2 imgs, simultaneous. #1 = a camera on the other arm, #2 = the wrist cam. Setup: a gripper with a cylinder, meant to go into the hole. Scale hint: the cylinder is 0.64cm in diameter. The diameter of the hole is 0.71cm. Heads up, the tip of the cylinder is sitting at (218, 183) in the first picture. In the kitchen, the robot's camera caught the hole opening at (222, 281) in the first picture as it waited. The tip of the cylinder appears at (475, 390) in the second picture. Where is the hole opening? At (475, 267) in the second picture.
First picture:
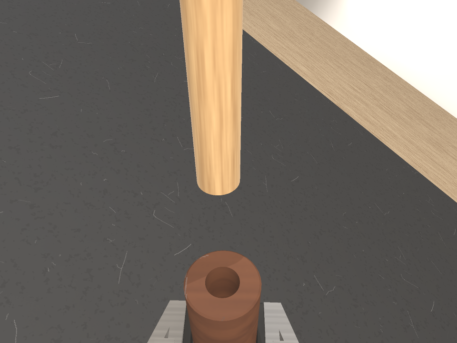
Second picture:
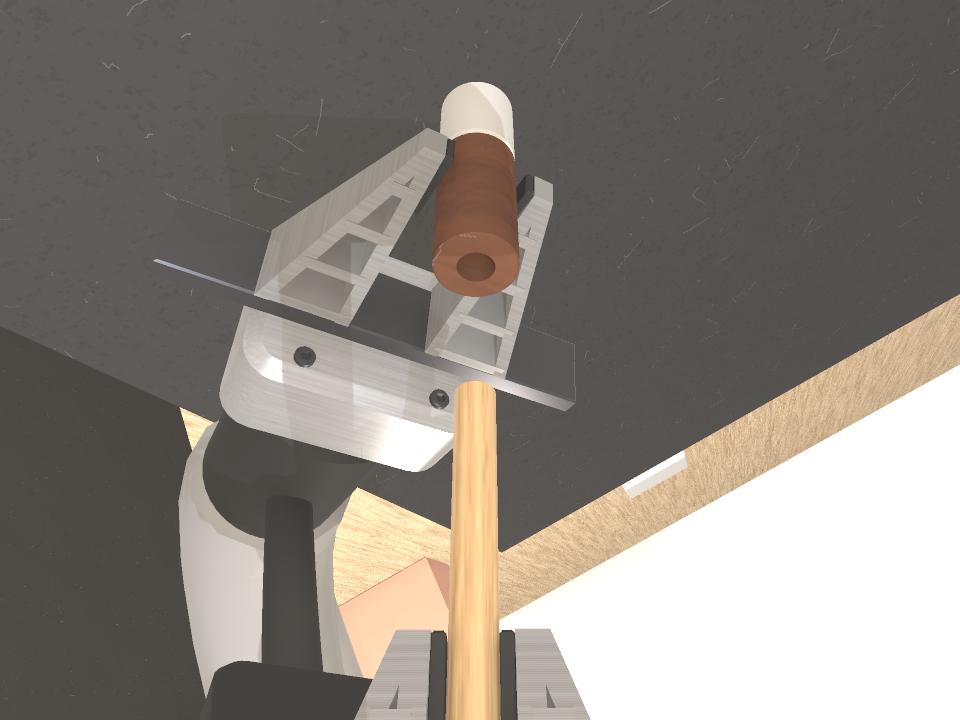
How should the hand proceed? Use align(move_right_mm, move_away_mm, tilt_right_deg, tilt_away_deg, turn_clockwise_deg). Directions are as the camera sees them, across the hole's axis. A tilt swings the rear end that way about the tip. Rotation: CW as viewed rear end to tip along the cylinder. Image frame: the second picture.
align(0.0, 0.0, 0, 0, 0)
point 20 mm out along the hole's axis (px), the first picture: (220, 218)
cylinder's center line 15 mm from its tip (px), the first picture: (215, 96)
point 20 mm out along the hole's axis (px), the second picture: (475, 350)
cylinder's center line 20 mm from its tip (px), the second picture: (474, 502)
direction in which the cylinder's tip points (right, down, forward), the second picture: [0.00, -0.76, 0.65]
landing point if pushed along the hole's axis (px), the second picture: (475, 267)
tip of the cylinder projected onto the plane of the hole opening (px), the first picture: (222, 281)
